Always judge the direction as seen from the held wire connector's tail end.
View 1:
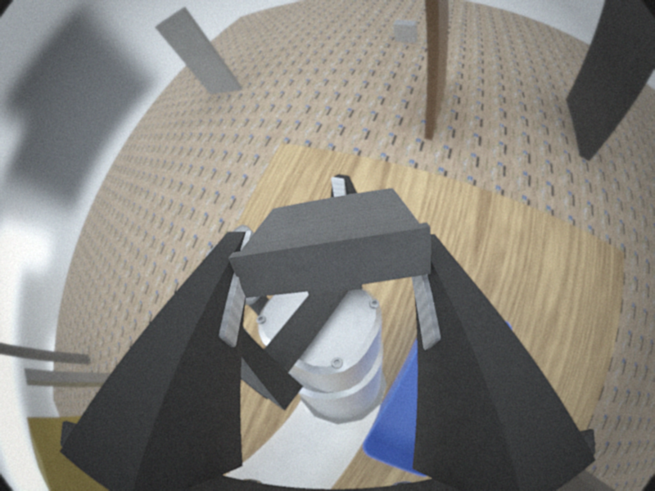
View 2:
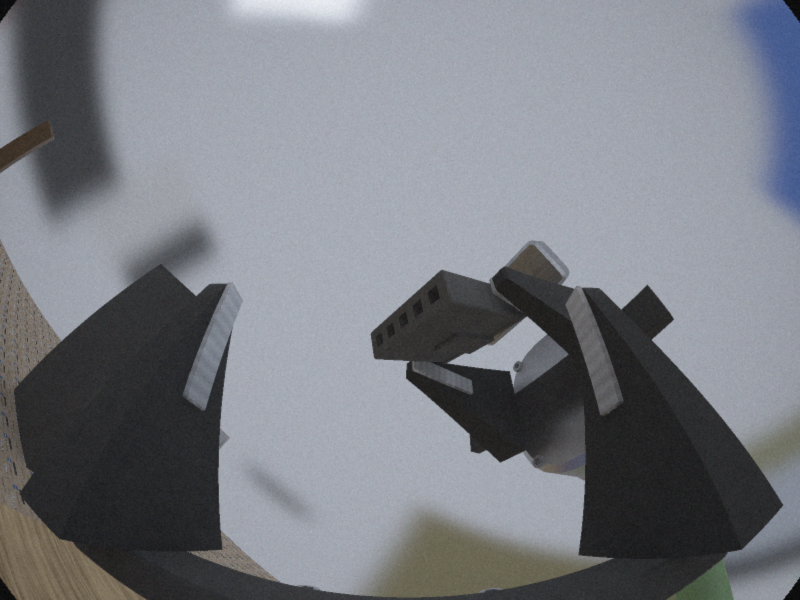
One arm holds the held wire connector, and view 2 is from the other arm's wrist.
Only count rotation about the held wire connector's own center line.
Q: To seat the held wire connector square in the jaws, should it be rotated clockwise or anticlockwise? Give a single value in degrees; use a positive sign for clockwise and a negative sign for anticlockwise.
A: 11.5
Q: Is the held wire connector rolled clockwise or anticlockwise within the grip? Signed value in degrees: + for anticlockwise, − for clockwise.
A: 11.5
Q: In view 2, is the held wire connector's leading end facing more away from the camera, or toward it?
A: Toward
